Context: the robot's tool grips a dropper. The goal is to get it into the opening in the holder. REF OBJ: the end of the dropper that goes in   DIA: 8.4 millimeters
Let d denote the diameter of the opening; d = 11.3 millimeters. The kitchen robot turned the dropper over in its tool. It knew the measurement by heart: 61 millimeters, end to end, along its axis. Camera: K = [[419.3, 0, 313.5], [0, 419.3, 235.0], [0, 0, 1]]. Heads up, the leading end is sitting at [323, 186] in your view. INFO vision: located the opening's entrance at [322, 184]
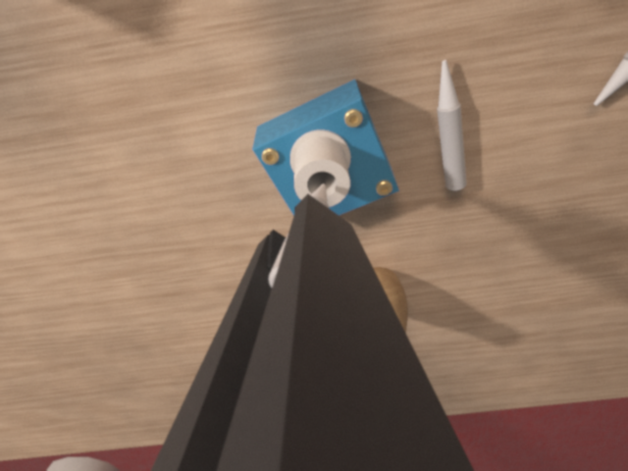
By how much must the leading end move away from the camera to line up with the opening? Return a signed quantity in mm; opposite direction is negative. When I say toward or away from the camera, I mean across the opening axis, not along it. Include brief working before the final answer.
Leading end at [323, 186], opening at [322, 184]
Gap along the axis ≈ 1.9 mm
Pushed straight in, it lands at [323, 183]
Its miss has a component of 1.0 px toward the camera
Scale that way ≈ 2.33 px/mm
Offset = 1.0 / 2.33 = 0.4 mm
=> +0.4
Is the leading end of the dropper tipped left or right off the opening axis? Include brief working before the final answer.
Leading end at [323, 186]
10 mm back along its center line: [319, 197]
If it were straight, that would be at [324, 201]
The difference has a component of 5.0 px left
At about 2.87 px/mm, that's 5.0 / 2.87 = 1.7 mm
Its rear end leans asin(1.7 / 10) = 10° that way, so its leading end points right
=> Right
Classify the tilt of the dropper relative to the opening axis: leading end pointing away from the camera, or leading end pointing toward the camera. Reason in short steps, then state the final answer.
Leading end at [323, 186]
10 mm back along its center line: [319, 197]
If it were straight, that would be at [324, 201]
The difference has a component of 3.5 px toward the camera
At about 2.42 px/mm, that's 3.5 / 2.42 = 1.4 mm
Its rear end leans asin(1.4 / 10) = 8° that way, so its leading end points away from the camera
=> Away
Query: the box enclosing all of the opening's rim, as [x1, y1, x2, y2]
[307, 171, 337, 197]
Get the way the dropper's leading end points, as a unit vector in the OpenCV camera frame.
[0.16, -0.49, 0.86]
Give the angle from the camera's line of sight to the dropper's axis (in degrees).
24°
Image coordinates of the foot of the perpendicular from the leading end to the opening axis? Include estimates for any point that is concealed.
[322, 187]
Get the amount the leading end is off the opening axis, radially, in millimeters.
0.6 mm
